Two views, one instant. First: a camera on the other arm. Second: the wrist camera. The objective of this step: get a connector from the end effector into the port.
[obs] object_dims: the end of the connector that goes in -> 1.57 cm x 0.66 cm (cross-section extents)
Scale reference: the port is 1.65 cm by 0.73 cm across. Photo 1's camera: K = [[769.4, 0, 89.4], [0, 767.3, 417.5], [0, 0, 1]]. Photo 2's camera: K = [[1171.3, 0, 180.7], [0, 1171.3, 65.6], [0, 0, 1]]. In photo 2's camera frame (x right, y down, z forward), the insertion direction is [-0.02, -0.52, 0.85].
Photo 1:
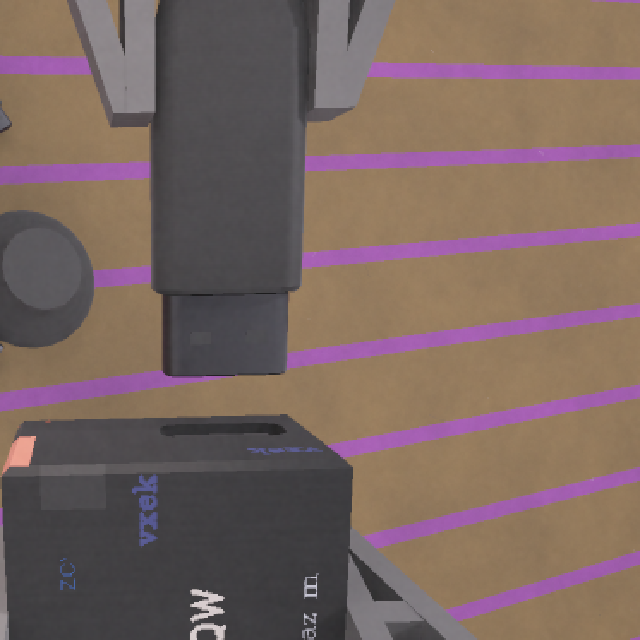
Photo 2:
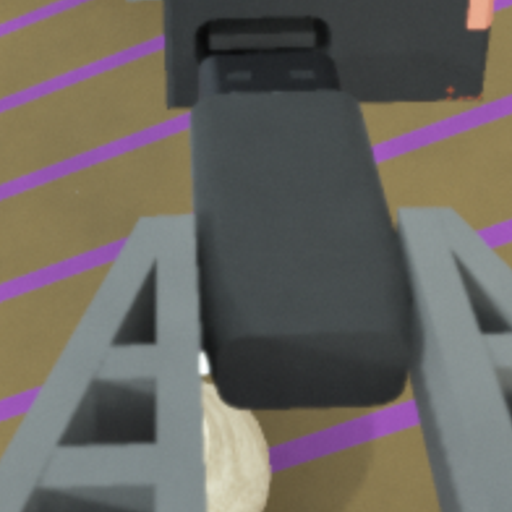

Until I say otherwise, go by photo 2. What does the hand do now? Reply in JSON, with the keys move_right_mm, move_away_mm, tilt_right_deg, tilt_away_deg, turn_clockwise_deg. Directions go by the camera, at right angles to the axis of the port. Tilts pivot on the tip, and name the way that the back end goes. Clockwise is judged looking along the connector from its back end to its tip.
{"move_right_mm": 0.1, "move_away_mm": 0.1, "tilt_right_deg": 0, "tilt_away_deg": 0, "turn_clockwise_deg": 0}
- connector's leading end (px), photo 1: x=223, y=372
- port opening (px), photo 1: x=221, y=429
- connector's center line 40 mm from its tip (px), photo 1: x=227, y=39
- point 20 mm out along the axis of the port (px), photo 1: x=223, y=275
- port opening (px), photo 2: x=262, y=44
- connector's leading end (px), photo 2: x=266, y=77
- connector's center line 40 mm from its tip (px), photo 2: x=304, y=324
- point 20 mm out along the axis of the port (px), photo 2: x=277, y=140
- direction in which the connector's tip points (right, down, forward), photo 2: [-0.02, -0.52, 0.86]
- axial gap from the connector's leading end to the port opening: 7.7 mm
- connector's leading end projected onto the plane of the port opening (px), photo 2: x=261, y=43
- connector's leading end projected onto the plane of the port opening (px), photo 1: x=222, y=429
